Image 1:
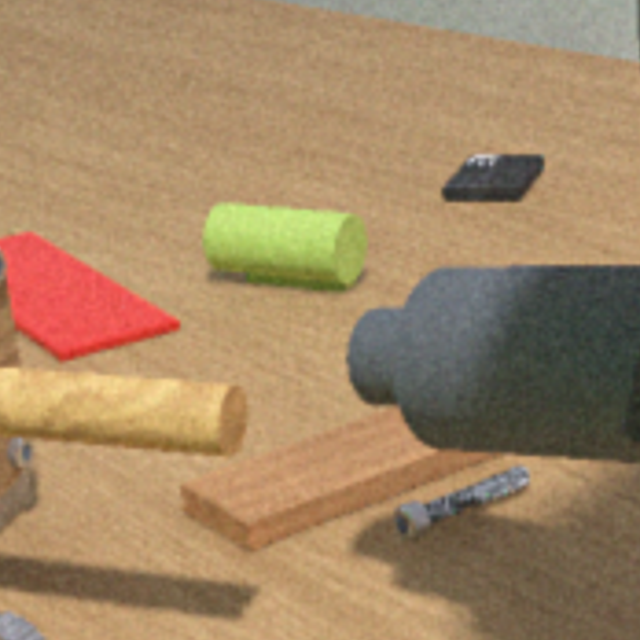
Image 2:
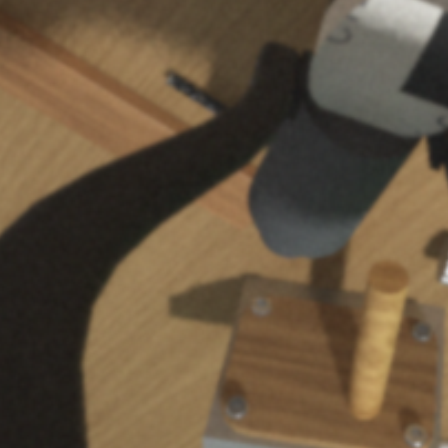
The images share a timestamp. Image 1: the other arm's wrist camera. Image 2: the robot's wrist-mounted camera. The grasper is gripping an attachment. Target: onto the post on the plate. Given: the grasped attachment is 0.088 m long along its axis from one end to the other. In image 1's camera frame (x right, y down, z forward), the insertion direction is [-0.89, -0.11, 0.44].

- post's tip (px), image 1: (233,421)
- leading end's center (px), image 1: (375,356)
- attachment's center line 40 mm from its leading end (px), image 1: (613,363)
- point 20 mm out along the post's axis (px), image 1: (366,432)
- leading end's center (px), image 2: (287,230)
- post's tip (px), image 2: (388,276)
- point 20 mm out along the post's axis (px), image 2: (399,224)
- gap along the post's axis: 11.8 mm
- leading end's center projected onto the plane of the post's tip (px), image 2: (285,261)
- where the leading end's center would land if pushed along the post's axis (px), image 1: (301,352)
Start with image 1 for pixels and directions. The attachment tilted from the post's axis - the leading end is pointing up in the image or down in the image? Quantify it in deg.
down, 1°
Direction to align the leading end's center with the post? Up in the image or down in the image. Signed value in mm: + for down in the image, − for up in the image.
10.8
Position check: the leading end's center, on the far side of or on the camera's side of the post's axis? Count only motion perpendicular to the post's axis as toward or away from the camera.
far side
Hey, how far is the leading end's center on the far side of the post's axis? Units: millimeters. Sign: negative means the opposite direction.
23.9
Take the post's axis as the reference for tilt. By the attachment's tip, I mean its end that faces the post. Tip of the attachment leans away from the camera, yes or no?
Yes
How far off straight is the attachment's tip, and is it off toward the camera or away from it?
18°, away from the camera
